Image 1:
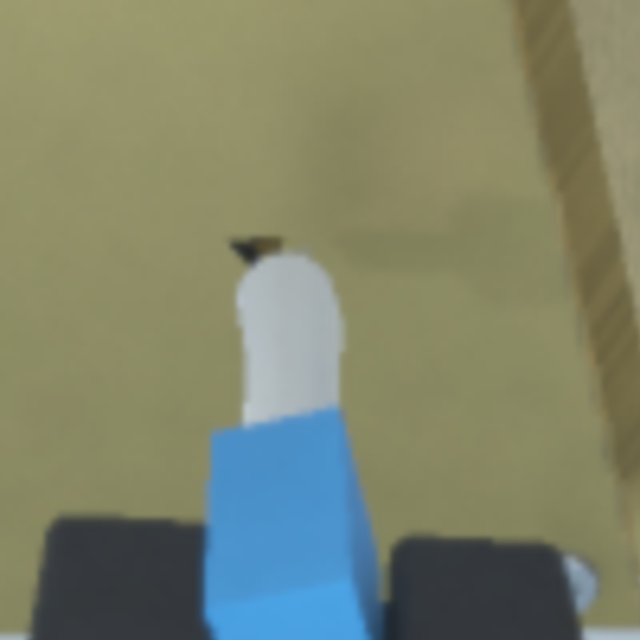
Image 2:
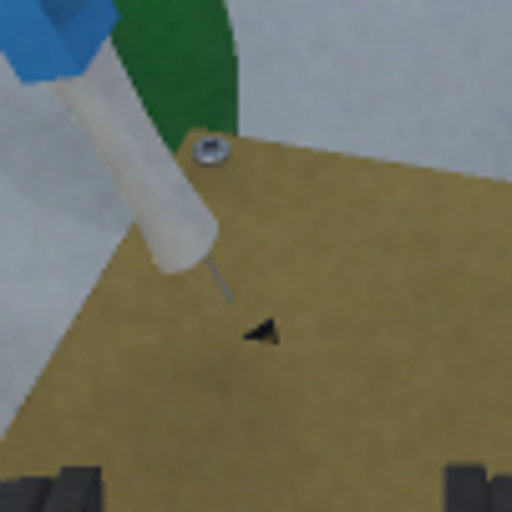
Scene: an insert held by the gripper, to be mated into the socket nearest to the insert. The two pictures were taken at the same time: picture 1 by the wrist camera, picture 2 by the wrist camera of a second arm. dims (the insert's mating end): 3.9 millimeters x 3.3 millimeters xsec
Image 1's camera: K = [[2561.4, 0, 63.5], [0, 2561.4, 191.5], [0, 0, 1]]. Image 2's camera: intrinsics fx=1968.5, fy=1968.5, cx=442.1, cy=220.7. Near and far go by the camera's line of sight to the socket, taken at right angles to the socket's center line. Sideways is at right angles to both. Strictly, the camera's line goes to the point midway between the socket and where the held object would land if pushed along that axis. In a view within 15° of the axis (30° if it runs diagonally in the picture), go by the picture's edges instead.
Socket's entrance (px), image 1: (259, 254)
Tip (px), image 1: (288, 263)
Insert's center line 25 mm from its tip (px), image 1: (292, 392)
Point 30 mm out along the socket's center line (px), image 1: (126, 441)
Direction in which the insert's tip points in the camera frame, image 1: [0.07, -0.33, 0.94]
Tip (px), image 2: (225, 307)
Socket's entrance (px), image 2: (264, 333)
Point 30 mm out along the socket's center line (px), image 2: (241, 150)
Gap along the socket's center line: 4.5 mm
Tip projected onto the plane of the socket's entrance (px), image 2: (229, 332)
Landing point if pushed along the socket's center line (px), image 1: (305, 238)
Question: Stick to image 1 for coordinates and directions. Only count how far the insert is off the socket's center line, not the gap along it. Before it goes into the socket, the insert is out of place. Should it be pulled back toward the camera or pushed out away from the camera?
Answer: Pushed out
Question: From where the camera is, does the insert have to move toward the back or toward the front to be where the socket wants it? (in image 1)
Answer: back
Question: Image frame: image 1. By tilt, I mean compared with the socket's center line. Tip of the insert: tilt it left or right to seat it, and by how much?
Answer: Right by 12°
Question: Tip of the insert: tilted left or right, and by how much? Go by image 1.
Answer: Left by 12°
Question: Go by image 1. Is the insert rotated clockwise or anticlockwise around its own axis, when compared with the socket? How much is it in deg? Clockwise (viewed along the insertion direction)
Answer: Unclear from this view: somewhere between 24° clockwise and 14° anticlockwise. I'd look again from closer, or from another side.
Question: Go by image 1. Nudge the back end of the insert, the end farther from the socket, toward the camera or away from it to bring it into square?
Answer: Away from it
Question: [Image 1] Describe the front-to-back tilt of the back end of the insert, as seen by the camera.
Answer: Leaning toward the camera
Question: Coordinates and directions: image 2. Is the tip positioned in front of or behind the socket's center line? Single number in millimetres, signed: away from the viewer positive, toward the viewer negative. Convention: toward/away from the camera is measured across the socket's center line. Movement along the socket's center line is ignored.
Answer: 0.9
